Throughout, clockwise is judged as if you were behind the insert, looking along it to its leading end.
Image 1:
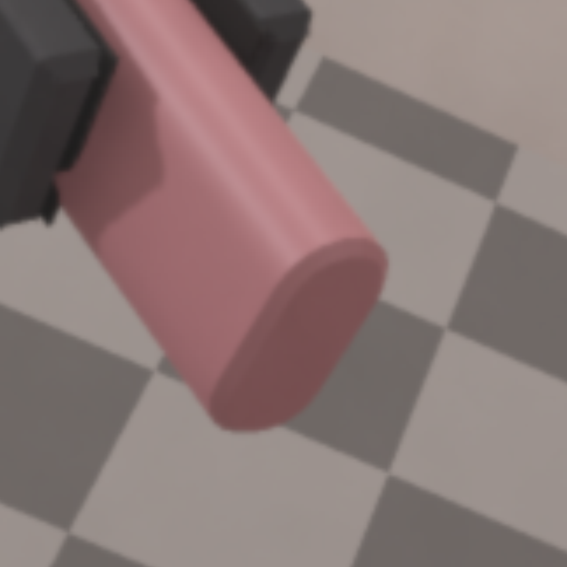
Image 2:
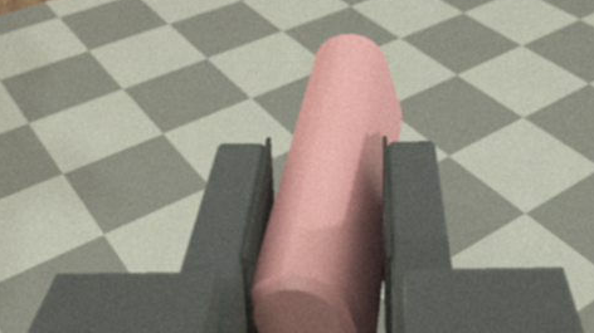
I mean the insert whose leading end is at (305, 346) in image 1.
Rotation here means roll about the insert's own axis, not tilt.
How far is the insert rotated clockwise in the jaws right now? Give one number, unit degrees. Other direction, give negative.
-15
